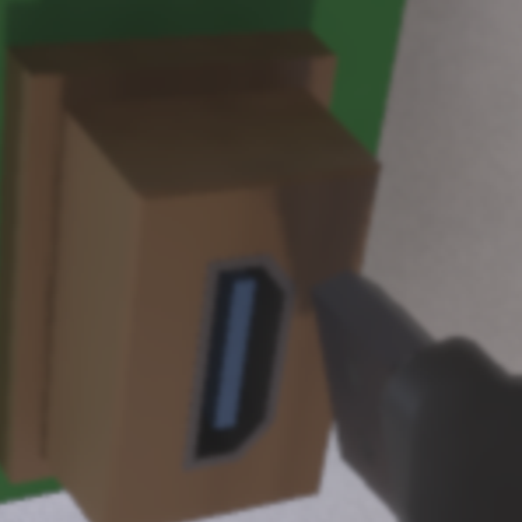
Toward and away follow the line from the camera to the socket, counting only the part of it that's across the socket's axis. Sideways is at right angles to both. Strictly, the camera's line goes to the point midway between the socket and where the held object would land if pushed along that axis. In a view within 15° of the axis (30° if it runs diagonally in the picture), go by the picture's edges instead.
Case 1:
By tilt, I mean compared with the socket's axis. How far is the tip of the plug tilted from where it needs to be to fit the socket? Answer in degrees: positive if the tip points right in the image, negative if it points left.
-2.4°
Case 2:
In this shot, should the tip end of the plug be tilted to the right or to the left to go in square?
It should be tilted to the right.
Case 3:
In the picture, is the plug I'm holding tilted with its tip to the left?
Yes
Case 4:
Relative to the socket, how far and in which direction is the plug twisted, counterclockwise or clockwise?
It's twisted 18.0° counterclockwise.
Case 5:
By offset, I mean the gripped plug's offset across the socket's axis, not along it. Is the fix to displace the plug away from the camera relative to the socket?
Yes
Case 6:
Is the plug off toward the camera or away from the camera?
toward the camera
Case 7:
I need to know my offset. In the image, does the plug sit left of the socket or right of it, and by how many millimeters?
Right of it, 6 mm
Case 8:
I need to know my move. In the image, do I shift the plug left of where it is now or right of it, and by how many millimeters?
Left of it, 6 mm
